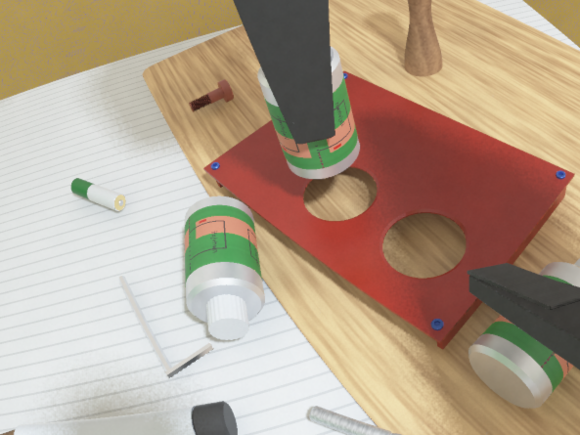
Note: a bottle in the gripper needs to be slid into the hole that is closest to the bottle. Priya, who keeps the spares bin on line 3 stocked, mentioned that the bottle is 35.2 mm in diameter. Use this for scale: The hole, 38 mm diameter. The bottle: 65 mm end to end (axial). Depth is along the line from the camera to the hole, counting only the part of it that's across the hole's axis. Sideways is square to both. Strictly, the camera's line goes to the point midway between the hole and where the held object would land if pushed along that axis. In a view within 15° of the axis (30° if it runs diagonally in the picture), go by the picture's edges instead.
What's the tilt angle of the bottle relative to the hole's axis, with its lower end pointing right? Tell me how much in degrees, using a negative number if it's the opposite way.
3
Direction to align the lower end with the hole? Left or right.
Right
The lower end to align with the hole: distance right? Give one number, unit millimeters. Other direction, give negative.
3.2
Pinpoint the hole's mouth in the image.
(339, 191)
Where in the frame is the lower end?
(324, 155)
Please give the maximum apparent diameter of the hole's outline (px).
75 px
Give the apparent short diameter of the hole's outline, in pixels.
54 px
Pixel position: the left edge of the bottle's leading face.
(292, 163)
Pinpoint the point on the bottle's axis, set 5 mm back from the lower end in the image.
(321, 147)
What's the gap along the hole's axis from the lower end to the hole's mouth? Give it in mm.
25.5 mm
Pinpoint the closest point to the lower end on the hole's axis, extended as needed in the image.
(330, 153)
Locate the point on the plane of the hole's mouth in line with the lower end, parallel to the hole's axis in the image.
(333, 192)
